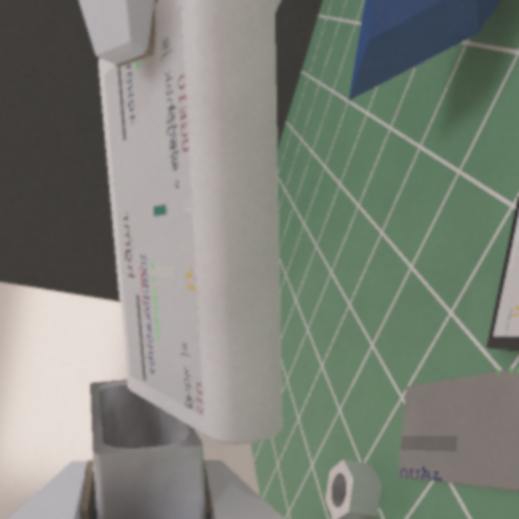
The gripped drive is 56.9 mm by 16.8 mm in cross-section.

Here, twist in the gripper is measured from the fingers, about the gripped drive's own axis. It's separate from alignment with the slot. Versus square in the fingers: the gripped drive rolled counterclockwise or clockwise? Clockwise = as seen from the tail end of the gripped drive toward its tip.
Clockwise
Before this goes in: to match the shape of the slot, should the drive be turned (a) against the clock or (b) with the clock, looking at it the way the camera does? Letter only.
b
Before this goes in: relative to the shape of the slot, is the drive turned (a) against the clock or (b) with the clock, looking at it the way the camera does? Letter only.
a
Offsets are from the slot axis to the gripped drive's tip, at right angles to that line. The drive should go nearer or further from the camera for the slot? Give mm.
Further, 10.8 mm.
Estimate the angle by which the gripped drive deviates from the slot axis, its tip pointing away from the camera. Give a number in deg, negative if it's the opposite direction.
1
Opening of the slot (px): (134, 407)
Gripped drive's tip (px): (193, 406)
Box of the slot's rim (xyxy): [98, 380, 182, 446]
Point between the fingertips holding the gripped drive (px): (172, 75)
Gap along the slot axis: 2.9 mm
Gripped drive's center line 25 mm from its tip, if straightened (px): (190, 307)
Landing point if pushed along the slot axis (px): (194, 417)
